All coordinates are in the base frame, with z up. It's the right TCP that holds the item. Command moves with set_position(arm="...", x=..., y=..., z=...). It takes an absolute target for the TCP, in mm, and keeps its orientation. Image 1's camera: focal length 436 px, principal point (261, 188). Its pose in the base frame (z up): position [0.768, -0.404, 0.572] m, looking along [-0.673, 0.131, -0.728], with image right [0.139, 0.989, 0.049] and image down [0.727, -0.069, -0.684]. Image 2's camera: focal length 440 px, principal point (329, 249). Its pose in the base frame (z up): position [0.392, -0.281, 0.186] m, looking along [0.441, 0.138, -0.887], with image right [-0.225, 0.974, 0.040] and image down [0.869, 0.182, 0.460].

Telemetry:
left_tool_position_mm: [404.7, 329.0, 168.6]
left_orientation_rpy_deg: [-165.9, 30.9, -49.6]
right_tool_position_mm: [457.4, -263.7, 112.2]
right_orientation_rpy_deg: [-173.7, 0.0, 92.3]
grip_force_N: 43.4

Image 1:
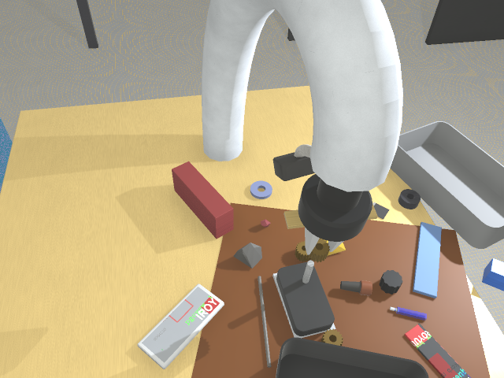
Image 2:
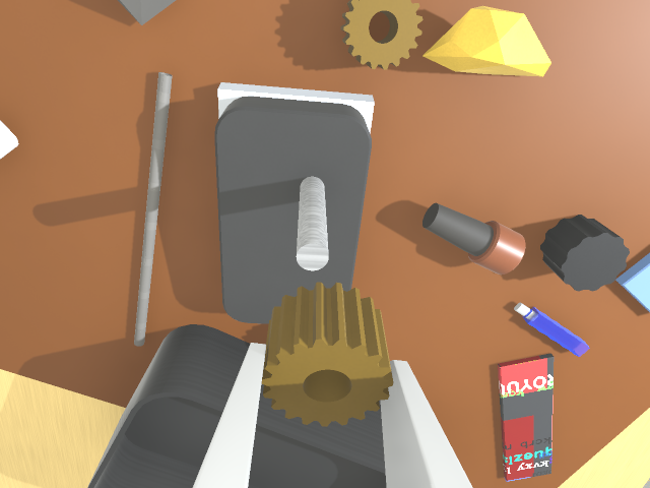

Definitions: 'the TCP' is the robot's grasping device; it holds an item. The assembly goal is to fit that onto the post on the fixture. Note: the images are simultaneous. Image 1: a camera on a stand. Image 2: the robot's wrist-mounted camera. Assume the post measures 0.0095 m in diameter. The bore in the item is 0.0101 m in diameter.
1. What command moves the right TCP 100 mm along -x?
set_position(arm="right", x=357.4, y=-263.7, z=112.2)

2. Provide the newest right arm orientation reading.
[-173.7, 0.0, 92.3]
